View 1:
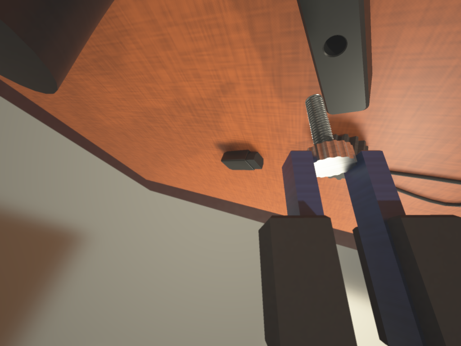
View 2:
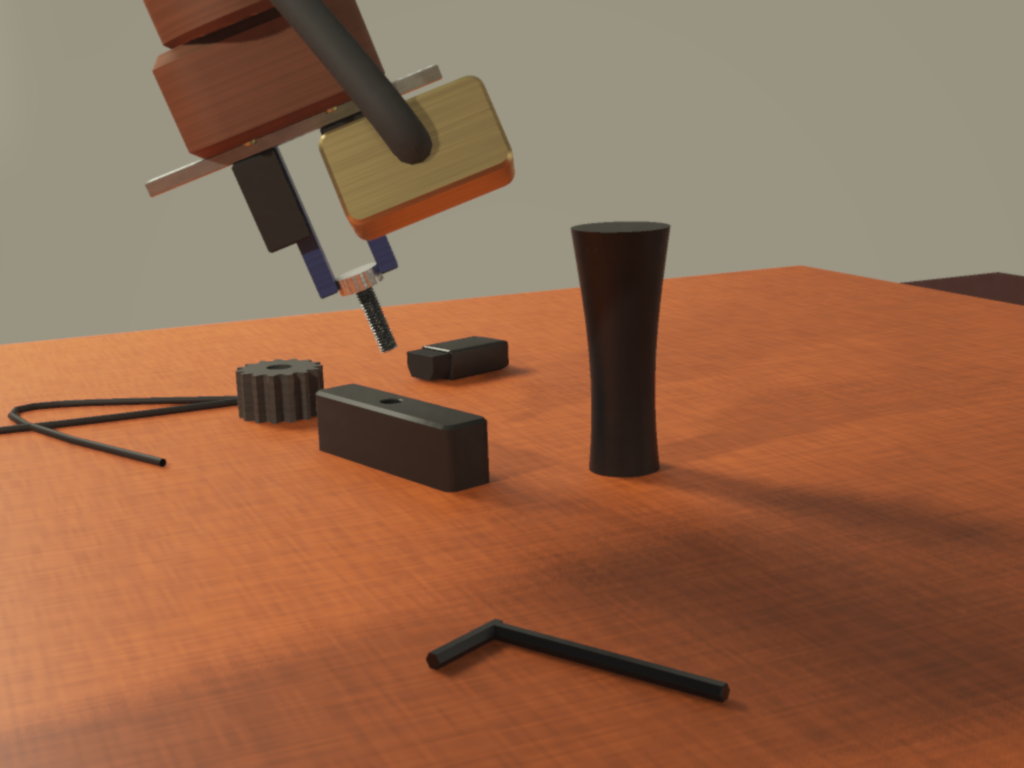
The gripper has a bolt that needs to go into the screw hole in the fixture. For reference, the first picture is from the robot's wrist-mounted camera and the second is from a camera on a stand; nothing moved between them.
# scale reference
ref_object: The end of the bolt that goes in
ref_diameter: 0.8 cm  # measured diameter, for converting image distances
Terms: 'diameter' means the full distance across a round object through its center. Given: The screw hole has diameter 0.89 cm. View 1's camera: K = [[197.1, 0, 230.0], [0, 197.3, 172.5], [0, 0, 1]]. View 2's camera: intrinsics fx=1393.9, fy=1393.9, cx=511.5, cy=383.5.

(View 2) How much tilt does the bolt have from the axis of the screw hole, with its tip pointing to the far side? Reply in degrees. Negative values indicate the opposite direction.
1

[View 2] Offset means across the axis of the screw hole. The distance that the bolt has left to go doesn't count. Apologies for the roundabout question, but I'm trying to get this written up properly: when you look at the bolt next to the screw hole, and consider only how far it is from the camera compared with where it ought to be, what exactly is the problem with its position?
It's too far from the camera

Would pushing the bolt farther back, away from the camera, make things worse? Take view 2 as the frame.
Yes

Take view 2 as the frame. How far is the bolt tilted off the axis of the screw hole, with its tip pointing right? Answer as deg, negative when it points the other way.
20

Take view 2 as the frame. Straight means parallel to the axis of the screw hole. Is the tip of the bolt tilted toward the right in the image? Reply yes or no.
yes

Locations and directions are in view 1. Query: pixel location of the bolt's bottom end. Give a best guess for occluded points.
(313, 99)

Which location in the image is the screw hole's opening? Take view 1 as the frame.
(334, 46)

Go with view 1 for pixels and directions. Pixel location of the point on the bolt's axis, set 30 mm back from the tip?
(326, 155)

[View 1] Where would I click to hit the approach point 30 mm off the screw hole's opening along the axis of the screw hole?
(323, 95)

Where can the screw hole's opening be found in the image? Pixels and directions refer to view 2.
(391, 401)

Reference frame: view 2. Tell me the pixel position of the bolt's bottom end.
(389, 349)

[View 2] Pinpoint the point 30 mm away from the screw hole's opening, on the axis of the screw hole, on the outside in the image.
(387, 329)

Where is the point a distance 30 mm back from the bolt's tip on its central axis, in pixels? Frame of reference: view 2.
(361, 283)

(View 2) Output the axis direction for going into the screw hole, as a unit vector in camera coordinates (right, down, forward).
[0.03, 0.98, 0.21]

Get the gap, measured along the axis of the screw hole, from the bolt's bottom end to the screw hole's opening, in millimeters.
19.0 mm

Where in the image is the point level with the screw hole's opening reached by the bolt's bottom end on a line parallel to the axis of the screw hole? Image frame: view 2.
(391, 393)

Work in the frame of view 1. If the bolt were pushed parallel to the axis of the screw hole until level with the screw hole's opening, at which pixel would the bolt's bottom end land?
(320, 72)
